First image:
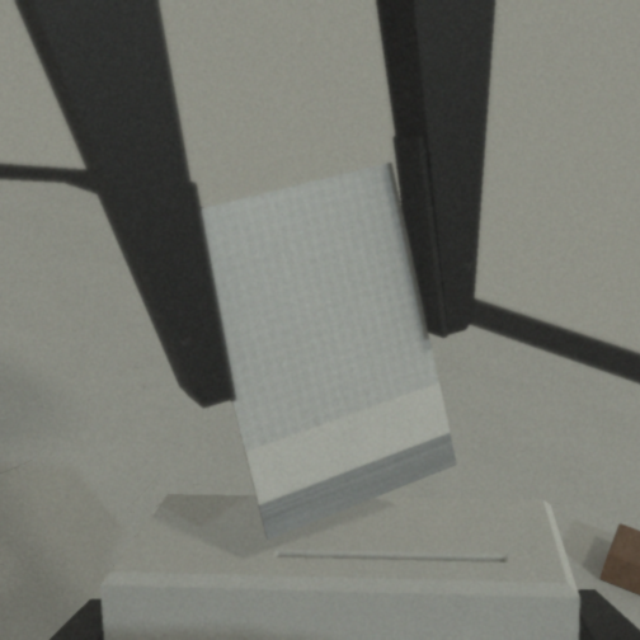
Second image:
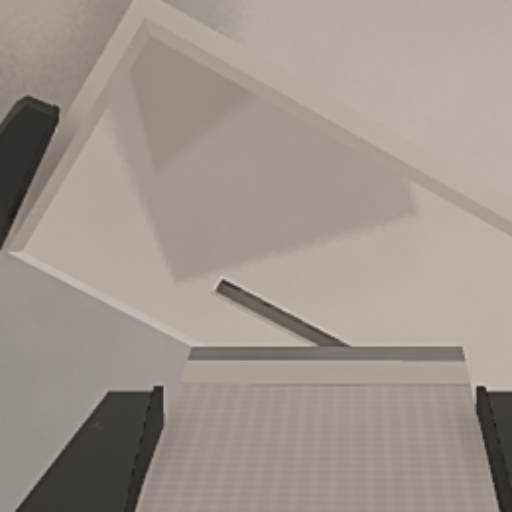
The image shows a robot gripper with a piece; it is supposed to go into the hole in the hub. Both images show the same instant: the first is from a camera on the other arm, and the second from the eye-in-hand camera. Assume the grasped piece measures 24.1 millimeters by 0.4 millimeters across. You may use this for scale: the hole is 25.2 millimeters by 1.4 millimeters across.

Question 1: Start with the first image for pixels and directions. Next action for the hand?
Swing the piece's tail end 11 deg right, pivoting on its leading end. Roll it 32 deg clockwise, as seen from its tail end. Move the piece 2.5 mm right and 1.4 mm to the near side. Then guide it straight in.
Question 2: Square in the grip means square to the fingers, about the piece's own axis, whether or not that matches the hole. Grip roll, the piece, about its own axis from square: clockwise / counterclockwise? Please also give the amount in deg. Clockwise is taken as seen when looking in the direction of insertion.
0 deg
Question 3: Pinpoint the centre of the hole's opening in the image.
(389, 555)
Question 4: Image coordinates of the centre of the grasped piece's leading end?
(365, 500)
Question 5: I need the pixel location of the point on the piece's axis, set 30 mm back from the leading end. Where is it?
(304, 237)
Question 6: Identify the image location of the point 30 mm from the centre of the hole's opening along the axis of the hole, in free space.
(385, 288)
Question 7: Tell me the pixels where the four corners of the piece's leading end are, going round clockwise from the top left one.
(271, 536), (450, 466), (452, 466), (273, 537)
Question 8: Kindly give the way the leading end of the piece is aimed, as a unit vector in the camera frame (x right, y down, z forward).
[0.22, 0.96, 0.17]
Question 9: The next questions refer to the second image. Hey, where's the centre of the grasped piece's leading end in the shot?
(326, 348)
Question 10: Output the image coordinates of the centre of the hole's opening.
(334, 346)
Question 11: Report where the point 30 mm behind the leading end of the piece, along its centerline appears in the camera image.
(317, 481)
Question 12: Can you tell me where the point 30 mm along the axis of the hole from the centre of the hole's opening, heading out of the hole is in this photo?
(396, 508)
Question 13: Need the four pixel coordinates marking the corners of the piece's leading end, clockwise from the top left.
(199, 346), (455, 346), (455, 351), (199, 350)
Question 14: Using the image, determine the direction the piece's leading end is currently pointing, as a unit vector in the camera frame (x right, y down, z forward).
[0.04, -0.09, 1.00]
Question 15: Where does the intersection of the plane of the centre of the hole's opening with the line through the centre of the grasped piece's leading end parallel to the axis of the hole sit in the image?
(317, 323)
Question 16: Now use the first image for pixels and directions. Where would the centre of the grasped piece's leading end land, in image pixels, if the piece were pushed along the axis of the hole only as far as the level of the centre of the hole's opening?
(366, 550)
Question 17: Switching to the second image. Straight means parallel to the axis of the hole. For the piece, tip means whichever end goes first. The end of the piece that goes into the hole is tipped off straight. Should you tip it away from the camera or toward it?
toward
